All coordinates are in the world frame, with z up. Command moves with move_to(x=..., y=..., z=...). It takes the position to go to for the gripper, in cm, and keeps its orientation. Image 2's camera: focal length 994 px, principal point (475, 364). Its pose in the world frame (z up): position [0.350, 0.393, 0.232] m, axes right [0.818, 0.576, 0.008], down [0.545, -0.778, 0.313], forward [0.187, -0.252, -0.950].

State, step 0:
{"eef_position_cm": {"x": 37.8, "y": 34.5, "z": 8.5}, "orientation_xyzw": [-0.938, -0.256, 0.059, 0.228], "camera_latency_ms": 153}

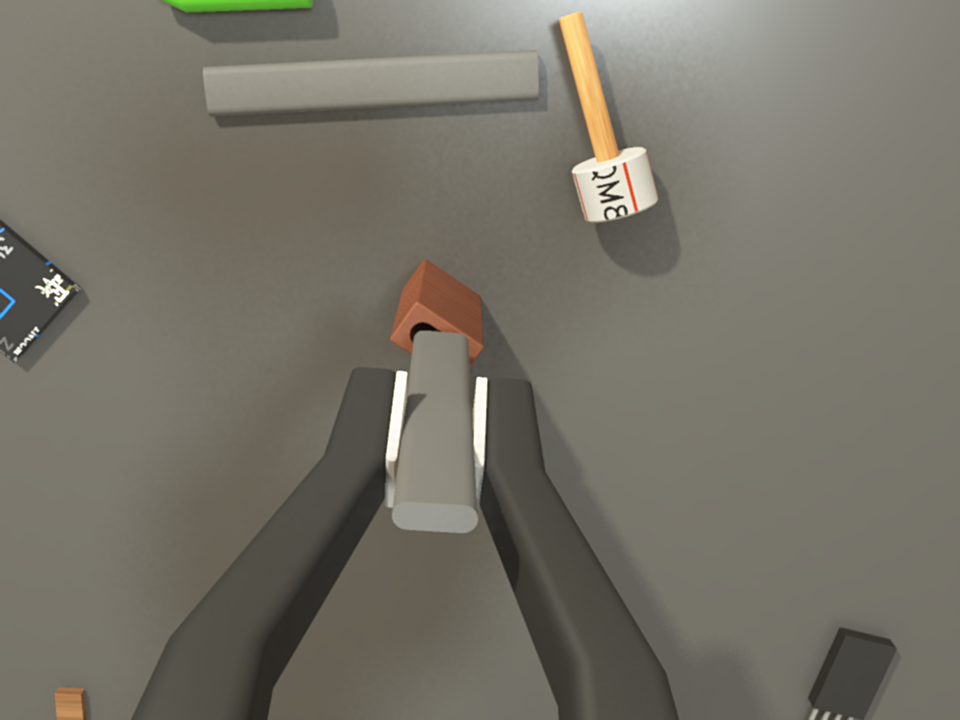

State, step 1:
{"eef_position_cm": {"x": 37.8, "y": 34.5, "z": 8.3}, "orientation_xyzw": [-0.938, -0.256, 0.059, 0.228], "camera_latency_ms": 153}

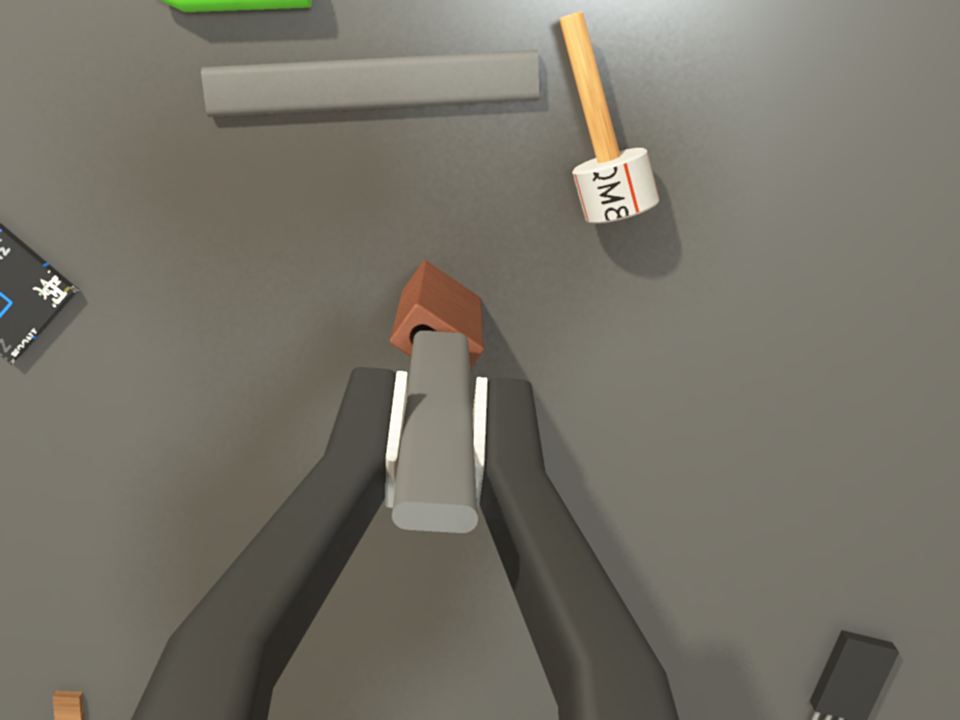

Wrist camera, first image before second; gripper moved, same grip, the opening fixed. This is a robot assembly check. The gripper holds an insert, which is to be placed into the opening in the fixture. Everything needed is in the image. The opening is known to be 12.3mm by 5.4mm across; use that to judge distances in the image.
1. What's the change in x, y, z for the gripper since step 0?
{"x": 0.0, "y": 0.0, "z": -0.2}
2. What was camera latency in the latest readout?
153 ms
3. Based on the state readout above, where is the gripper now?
{"x": 37.8, "y": 34.5, "z": 8.3}
